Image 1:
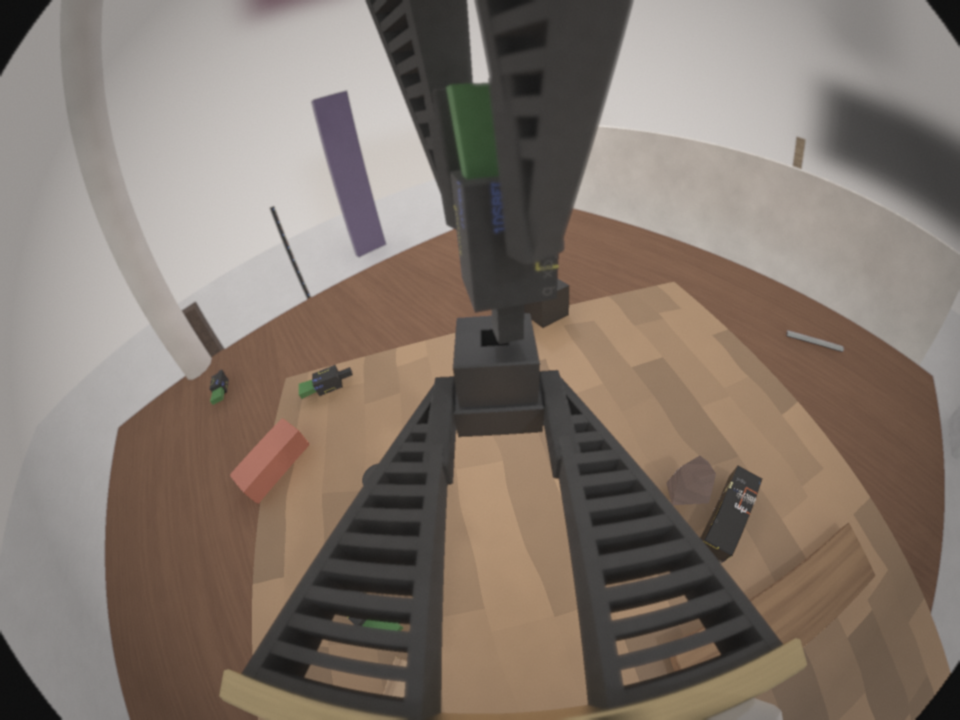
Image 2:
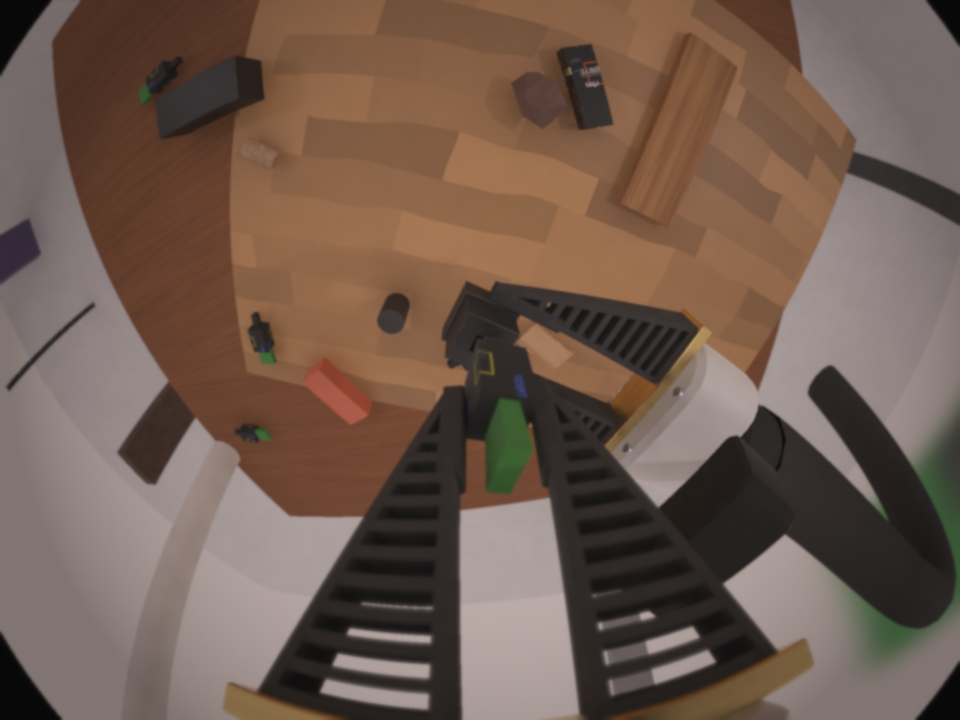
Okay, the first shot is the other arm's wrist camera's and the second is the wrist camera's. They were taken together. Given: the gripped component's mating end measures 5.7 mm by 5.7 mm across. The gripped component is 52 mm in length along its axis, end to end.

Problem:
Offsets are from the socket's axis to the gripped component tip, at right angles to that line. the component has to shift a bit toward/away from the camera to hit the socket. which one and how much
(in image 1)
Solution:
away, 1.9 mm
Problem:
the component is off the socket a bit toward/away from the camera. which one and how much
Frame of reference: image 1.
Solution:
toward, 1.9 mm
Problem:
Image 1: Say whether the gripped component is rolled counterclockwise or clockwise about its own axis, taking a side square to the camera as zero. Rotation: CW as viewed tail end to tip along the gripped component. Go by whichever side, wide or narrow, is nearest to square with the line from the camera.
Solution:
Counterclockwise
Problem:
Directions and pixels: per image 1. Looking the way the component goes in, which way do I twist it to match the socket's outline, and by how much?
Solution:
Clockwise, 12°
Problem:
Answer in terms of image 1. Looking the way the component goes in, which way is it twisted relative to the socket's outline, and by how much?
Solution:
Counterclockwise, 12°
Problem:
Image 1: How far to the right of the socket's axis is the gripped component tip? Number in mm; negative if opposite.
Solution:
3.1
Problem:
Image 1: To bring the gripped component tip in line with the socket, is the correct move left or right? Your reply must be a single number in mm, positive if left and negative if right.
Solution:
3.1
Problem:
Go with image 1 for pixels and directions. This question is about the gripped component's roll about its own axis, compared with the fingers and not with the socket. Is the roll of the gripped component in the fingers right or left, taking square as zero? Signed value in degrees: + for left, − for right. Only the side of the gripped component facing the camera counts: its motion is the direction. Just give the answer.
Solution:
19
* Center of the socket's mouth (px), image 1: (494, 337)
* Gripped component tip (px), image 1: (508, 334)
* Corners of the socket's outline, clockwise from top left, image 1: (480, 329), (507, 328), (509, 345), (480, 347)
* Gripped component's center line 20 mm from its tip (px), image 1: (505, 252)
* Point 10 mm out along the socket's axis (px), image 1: (492, 301)
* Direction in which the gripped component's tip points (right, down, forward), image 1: [0.06, 0.76, 0.65]
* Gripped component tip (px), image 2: (491, 344)
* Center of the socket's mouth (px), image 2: (481, 346)
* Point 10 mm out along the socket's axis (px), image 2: (483, 363)
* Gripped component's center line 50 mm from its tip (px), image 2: (507, 465)
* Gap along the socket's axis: 2.2 mm
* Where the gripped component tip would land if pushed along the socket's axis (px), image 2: (491, 341)
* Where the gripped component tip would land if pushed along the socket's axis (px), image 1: (508, 341)
